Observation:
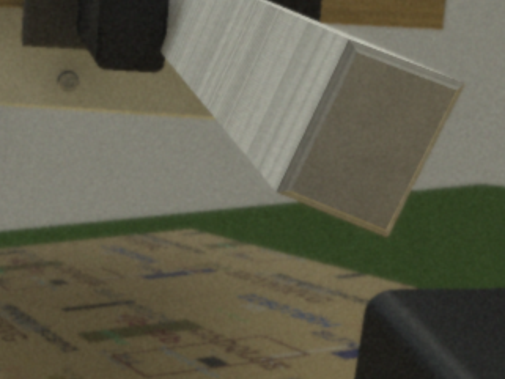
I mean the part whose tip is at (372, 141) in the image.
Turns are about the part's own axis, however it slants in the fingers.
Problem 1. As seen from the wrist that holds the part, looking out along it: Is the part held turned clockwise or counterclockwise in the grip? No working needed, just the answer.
Counterclockwise

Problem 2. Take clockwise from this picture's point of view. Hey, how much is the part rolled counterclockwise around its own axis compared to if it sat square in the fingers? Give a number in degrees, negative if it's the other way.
-18.7

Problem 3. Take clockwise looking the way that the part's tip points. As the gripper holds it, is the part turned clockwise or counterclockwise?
Counterclockwise

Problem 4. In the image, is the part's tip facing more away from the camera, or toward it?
Toward
